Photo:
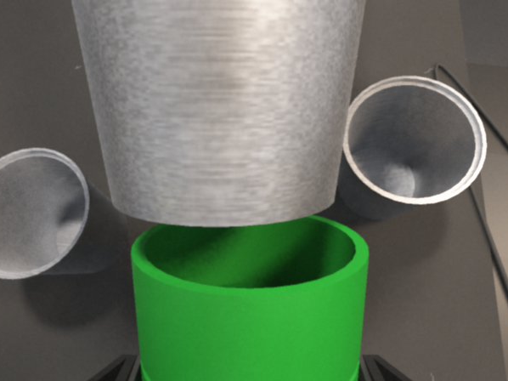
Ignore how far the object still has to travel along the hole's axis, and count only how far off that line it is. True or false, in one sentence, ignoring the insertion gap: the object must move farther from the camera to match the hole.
True, it must move farther from the camera.
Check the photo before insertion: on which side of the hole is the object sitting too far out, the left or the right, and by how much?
The left, 4.5 mm
